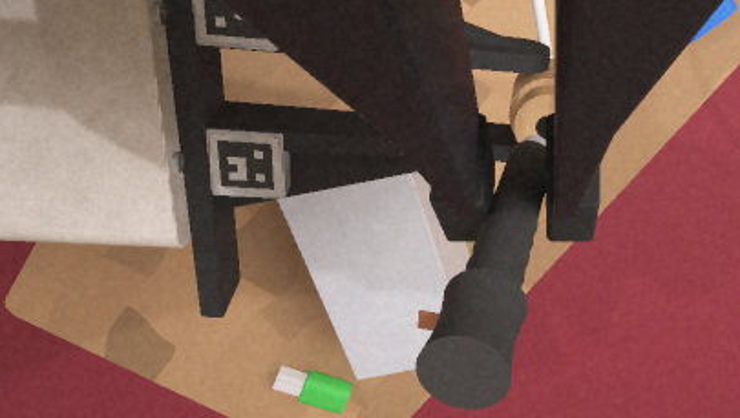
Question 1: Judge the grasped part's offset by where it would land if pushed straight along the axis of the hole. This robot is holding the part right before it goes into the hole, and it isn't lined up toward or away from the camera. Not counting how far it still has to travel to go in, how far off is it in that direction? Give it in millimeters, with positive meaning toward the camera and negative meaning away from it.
+3.7 mm

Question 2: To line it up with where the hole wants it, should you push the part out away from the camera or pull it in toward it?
Push out

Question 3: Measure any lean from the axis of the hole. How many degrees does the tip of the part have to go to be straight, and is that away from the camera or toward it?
2°, away from the camera

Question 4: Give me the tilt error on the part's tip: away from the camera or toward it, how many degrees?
Toward the camera, 2°

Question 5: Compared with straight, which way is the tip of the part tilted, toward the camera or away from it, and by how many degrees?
Toward the camera, 2°

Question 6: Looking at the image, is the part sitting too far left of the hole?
Yes

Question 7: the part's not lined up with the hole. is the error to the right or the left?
to the left

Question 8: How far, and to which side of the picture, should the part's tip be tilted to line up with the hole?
6° to the left

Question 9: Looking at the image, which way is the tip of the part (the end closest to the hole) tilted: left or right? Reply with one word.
right

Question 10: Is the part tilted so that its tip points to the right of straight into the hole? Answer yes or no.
yes
